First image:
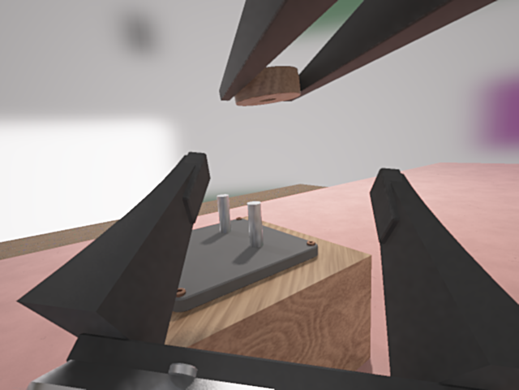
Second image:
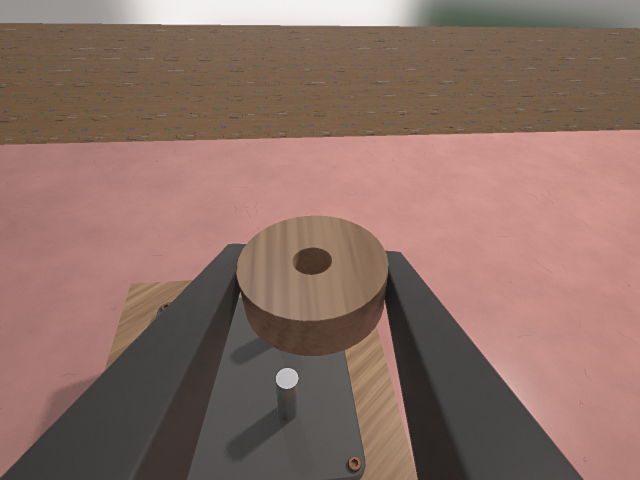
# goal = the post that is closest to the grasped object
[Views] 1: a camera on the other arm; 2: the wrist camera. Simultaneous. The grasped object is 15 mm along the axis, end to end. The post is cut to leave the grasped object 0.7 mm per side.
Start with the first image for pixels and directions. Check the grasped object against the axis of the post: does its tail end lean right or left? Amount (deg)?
left, 5°
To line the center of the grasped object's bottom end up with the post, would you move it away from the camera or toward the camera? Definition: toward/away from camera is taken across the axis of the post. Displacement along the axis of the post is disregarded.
away
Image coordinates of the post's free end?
(253, 202)
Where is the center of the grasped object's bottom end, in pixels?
(267, 100)
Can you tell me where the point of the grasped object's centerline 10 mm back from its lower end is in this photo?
(265, 83)
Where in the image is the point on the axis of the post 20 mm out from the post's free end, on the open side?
(252, 174)
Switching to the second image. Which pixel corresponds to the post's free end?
(287, 378)
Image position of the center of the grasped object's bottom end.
(314, 296)
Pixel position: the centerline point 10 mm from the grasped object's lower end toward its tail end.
(312, 273)
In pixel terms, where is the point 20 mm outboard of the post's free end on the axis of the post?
(286, 352)
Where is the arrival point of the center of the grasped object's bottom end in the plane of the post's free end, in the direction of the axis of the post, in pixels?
(308, 402)
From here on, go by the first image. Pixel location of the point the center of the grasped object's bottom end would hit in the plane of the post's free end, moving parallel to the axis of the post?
(273, 203)
